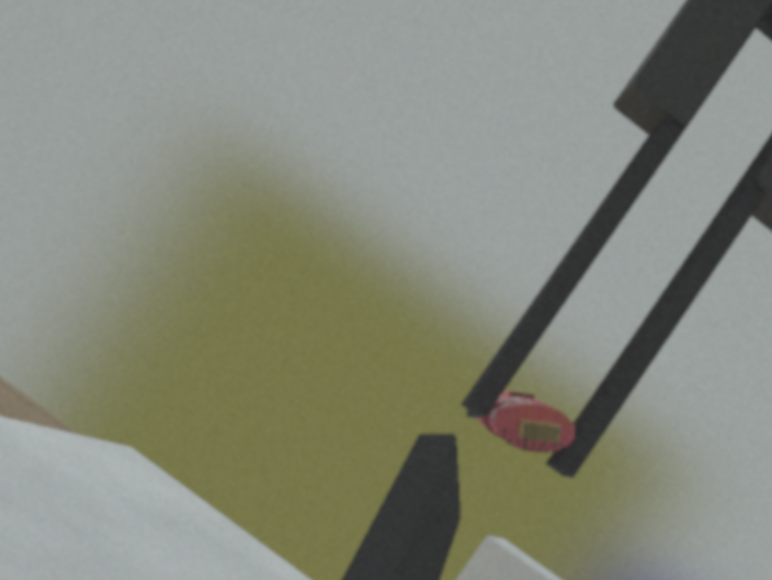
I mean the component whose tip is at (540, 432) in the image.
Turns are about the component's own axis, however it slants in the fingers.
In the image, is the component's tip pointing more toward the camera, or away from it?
toward

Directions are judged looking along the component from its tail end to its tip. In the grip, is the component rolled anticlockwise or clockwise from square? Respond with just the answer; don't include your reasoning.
clockwise

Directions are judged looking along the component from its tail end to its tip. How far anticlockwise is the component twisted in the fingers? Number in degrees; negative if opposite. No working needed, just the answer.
-27
